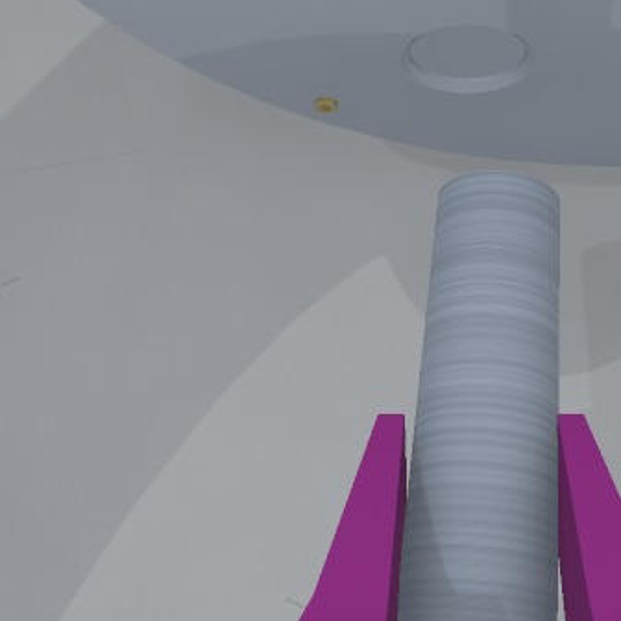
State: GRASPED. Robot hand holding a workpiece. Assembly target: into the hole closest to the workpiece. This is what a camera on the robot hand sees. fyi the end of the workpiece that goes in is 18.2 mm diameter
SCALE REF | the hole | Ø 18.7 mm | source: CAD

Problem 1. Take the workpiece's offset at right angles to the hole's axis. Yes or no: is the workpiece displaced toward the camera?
No
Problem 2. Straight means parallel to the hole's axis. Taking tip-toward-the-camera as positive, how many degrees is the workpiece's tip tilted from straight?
-9.6 degrees
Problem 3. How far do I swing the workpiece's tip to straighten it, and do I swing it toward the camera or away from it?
9.6°, toward the camera
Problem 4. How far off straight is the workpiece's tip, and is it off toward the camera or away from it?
9.6°, away from the camera
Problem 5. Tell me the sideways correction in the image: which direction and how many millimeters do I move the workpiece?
Left, 4.4 mm
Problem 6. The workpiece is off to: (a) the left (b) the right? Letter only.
b
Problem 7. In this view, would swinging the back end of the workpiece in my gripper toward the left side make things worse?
Yes
